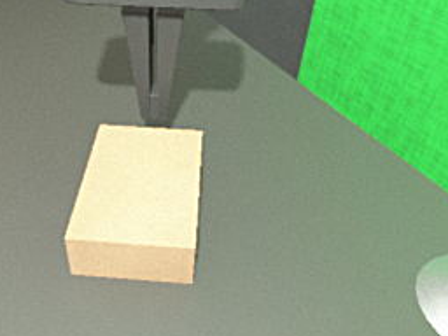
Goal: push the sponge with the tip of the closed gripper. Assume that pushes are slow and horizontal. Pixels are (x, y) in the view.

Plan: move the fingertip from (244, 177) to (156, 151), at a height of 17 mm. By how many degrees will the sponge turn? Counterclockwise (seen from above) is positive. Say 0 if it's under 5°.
31
